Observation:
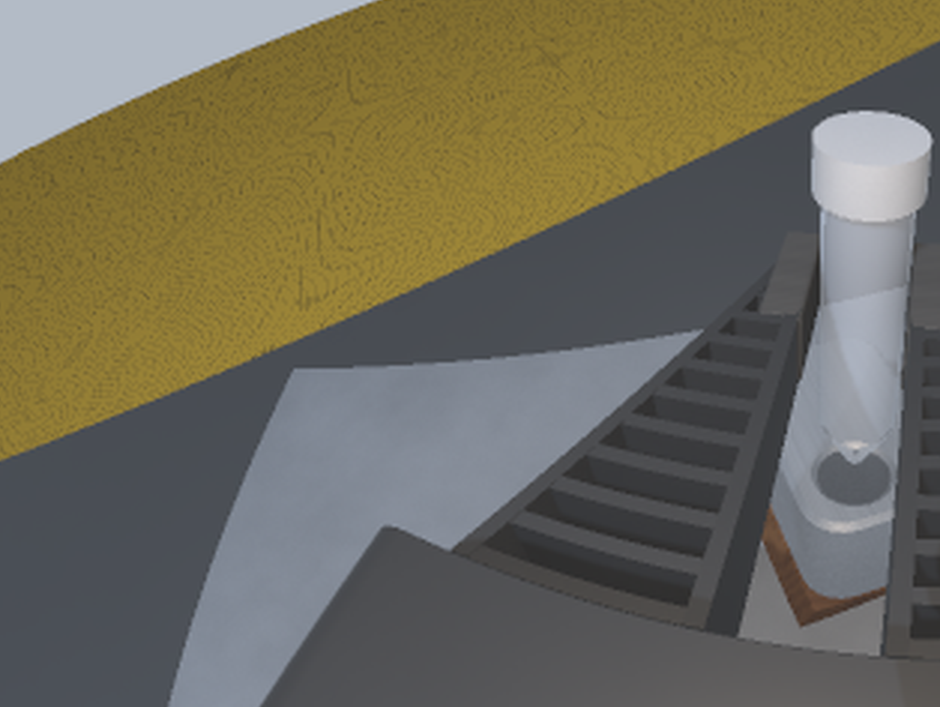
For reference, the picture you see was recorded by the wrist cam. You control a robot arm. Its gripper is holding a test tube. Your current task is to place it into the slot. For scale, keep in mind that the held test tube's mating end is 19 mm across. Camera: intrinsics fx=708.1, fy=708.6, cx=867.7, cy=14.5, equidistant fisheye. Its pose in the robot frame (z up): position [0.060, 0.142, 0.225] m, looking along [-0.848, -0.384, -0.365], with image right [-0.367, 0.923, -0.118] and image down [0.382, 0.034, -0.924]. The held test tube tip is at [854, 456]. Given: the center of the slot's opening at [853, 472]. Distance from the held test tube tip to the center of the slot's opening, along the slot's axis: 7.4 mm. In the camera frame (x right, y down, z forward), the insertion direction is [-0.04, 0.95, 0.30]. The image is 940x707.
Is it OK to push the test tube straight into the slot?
Yes. It's lined up and straight, so push it straight in.
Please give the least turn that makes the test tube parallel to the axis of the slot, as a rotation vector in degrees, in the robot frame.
[0, 0, 0]
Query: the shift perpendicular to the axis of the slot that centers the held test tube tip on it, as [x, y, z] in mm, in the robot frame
[0.3, 0.1, 0.0]
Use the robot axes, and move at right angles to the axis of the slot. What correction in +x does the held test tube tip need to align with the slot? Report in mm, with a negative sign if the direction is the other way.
0.3
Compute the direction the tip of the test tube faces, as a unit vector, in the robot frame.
[0.13, -0.12, -0.98]
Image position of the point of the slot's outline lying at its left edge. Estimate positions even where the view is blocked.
[817, 470]
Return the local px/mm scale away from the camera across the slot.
2.8
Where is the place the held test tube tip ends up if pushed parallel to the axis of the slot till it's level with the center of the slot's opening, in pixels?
[854, 472]
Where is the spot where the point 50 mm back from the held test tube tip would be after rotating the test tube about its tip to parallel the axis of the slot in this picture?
[862, 326]
